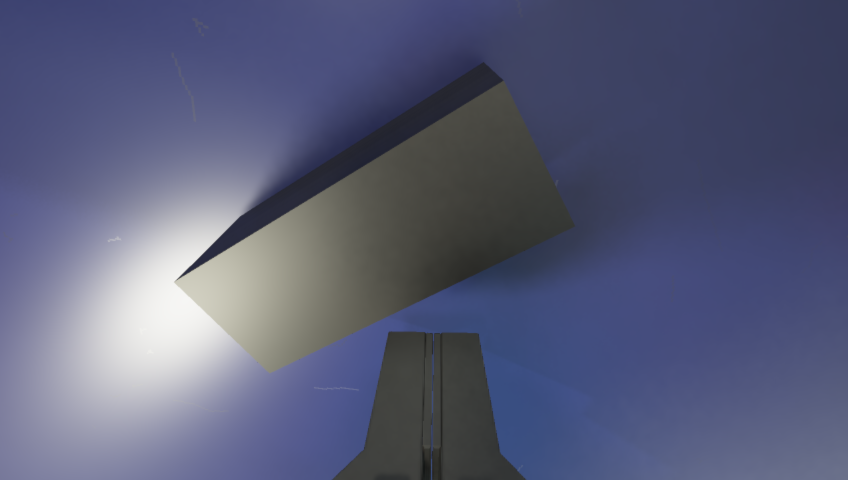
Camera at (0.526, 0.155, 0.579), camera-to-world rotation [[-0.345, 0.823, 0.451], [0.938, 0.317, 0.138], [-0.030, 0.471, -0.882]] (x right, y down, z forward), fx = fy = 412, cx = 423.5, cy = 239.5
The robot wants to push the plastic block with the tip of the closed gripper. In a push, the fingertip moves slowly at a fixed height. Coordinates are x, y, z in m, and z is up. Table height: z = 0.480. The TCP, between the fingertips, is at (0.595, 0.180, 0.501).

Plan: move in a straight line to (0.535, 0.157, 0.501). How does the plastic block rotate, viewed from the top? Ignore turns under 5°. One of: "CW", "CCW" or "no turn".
CCW
